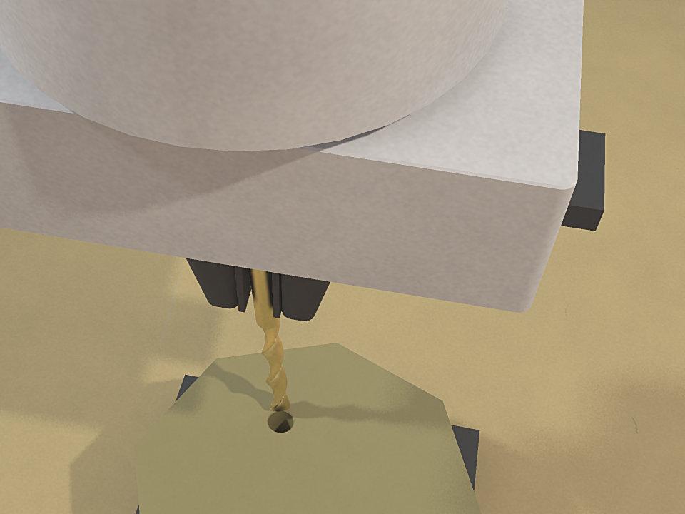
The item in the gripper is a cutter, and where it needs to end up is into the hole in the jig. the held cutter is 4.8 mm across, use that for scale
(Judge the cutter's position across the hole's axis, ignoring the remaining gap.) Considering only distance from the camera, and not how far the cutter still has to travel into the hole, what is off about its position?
It is too far from the camera

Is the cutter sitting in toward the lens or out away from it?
out

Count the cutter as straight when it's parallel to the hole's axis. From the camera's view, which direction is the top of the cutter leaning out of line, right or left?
Left

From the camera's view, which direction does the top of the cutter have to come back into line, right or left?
Right

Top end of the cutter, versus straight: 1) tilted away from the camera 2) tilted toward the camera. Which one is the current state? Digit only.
2

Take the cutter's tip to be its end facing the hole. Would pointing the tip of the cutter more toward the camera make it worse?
No
